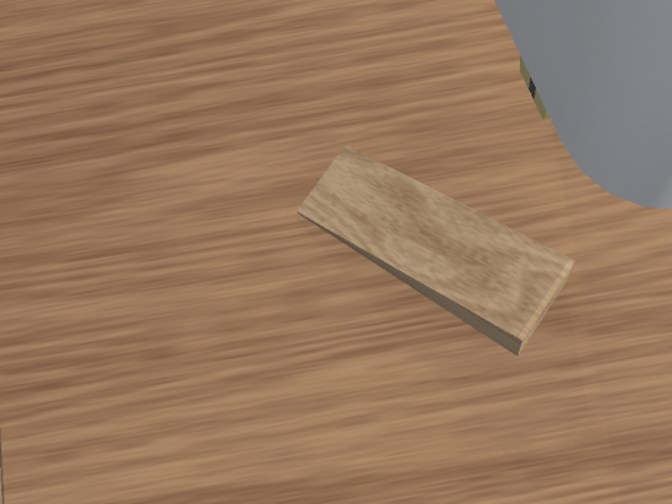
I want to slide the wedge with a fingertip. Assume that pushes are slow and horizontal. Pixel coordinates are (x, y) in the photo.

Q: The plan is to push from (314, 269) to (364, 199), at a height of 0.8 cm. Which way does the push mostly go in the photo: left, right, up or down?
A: up

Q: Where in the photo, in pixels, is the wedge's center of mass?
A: (460, 260)

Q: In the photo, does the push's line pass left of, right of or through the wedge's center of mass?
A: Left of it

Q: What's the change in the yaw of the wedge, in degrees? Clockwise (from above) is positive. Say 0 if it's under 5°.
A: 21
